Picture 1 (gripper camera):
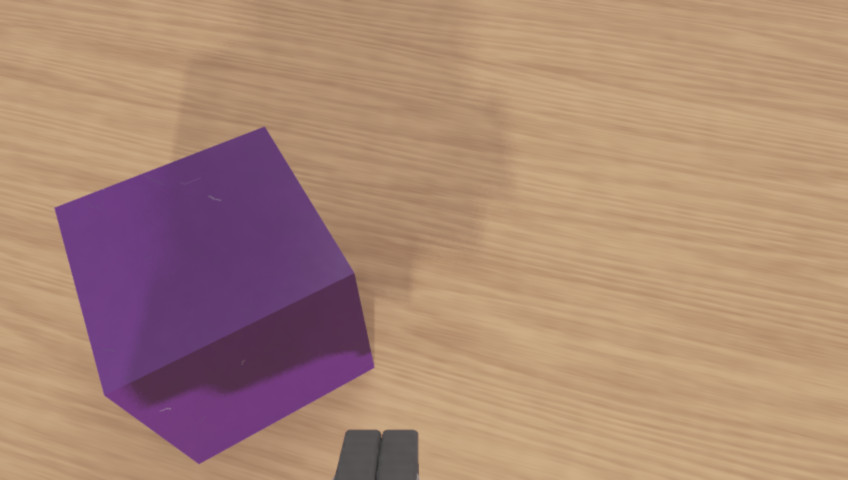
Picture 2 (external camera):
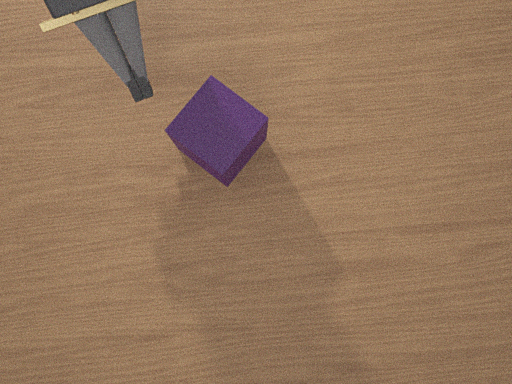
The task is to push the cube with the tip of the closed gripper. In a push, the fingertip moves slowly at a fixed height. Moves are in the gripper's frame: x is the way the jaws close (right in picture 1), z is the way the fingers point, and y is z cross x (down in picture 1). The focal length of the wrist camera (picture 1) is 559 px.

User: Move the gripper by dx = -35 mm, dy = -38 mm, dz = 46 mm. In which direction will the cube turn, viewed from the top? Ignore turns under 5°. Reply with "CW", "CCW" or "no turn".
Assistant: CCW

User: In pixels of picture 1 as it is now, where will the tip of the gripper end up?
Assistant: [262, 234]

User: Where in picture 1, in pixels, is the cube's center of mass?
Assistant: [231, 296]

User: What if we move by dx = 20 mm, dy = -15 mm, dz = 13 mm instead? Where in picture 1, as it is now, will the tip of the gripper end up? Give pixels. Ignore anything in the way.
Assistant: [473, 369]
